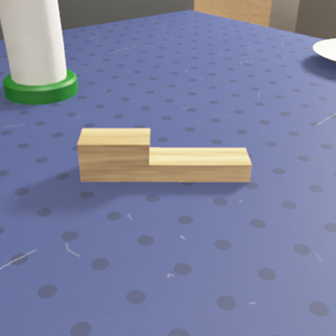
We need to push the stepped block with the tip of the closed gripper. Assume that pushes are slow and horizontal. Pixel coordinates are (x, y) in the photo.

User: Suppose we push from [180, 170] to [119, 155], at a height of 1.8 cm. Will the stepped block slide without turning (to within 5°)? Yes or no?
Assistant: No
